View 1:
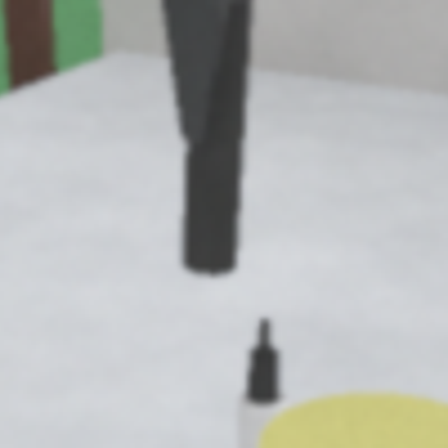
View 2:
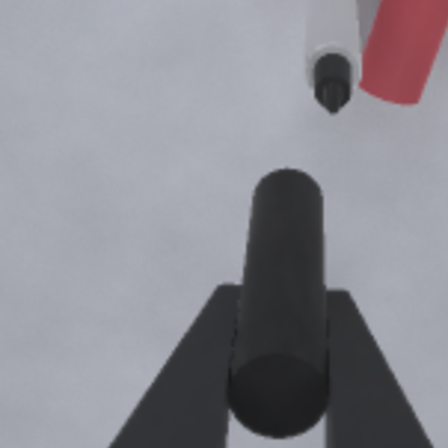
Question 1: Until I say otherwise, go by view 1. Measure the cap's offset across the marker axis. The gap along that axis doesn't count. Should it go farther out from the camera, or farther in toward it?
Farther in toward the camera, 9.8 mm.
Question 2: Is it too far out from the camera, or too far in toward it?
Too far out from the camera, 9.8 mm.
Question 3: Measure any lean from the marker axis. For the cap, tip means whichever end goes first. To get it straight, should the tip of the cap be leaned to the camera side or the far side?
Lean it 1.5° to the camera side.
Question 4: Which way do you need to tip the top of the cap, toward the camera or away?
away
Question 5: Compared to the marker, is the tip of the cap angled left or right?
Left.
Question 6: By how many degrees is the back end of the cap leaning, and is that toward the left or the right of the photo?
2.6°, toward the right.
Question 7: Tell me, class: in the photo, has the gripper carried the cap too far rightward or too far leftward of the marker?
It has carried it too far leftward.
